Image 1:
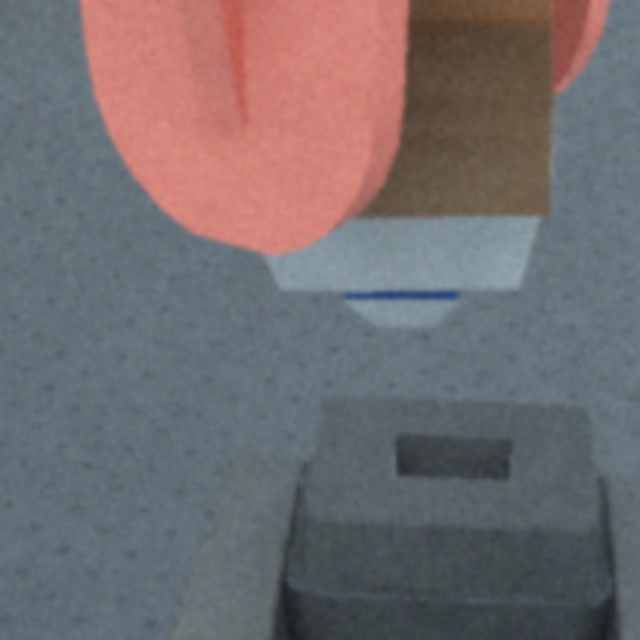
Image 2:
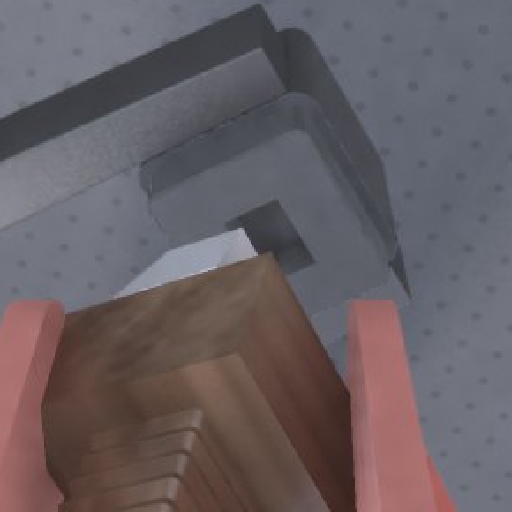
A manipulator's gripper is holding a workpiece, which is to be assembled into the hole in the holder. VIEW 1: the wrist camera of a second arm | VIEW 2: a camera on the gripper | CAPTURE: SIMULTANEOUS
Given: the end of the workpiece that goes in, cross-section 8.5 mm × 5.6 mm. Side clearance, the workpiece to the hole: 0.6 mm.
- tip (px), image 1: (407, 314)
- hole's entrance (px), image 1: (454, 456)
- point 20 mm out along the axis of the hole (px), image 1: (464, 220)
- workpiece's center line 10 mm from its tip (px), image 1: (398, 200)
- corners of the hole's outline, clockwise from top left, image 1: (396, 433), (513, 439), (513, 480), (392, 475)
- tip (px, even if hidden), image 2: (256, 278)
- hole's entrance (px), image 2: (270, 243)
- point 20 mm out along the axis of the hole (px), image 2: (271, 359)
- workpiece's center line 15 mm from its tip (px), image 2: (222, 377)
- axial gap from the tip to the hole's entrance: 12.1 mm
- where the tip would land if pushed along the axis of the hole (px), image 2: (256, 214)
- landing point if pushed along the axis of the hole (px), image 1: (404, 451)

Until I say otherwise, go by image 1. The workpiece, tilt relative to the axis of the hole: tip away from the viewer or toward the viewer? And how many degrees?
10° away

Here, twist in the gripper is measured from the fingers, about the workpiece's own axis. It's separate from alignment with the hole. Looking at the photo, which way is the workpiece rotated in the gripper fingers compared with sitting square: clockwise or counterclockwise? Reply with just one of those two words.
counterclockwise

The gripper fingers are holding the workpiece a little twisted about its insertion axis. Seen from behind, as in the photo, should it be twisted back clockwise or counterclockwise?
Clockwise

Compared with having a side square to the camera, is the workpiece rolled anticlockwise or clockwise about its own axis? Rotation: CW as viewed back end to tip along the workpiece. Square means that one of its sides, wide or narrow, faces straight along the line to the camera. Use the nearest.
clockwise

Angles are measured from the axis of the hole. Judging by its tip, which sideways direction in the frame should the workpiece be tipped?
Left

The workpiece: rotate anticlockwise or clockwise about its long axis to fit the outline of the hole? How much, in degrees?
2° anticlockwise

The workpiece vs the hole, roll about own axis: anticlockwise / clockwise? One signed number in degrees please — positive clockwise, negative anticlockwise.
2

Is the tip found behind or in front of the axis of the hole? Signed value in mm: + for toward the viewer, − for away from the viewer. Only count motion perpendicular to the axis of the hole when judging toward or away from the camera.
-0.5

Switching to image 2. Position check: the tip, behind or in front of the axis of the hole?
in front

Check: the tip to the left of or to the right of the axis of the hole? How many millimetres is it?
1.6 mm left

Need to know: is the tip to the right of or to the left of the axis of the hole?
left
